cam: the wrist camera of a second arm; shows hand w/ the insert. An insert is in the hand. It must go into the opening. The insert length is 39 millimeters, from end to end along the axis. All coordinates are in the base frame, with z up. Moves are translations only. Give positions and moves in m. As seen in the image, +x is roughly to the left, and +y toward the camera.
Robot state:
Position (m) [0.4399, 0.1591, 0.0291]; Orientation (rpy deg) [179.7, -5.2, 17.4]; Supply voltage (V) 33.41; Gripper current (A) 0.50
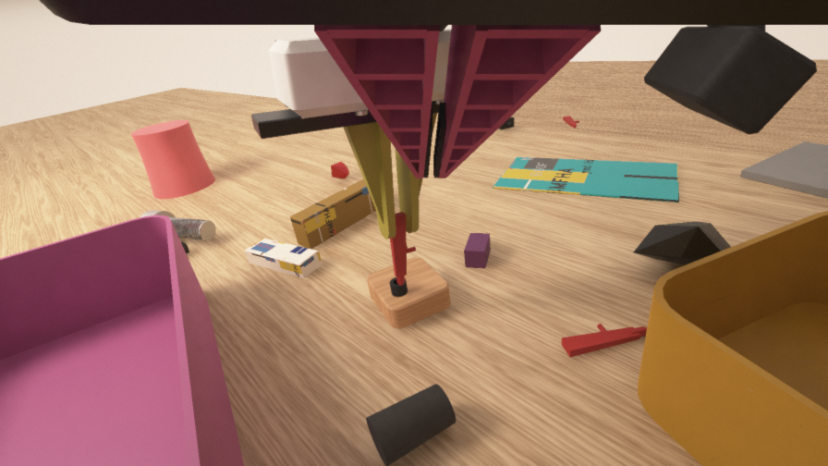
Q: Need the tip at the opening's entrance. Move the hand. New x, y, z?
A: [0.4413, 0.1558, 0.0288]

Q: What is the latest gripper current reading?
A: 0.50 A
